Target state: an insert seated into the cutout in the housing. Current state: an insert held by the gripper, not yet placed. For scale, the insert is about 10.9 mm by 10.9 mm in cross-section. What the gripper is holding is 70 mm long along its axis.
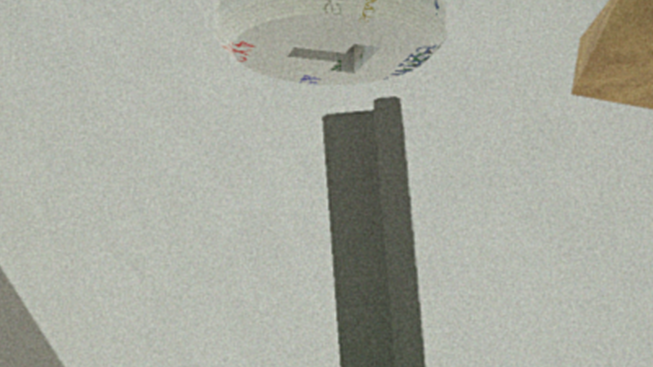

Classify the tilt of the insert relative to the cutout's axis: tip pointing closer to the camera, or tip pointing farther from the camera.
farther
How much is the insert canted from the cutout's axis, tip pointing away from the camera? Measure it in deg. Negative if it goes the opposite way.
7
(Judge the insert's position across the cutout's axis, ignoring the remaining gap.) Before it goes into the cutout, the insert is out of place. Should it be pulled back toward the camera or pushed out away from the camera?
Pushed out
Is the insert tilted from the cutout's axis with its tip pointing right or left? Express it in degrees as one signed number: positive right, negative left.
-2
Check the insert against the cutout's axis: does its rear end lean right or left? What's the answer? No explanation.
right
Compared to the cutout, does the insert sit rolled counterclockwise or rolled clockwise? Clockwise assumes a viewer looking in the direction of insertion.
counterclockwise
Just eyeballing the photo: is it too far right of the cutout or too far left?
It's too far right.
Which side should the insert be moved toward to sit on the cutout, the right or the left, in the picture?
left
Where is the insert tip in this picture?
x=362, y=113
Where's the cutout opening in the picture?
x=329, y=56
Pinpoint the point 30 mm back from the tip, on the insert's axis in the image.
x=380, y=326
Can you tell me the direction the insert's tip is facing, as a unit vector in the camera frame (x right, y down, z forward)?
[-0.10, -0.97, 0.22]
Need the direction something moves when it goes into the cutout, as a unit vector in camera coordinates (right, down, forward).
[-0.05, -0.99, 0.11]
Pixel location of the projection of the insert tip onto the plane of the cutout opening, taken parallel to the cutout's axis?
x=360, y=50
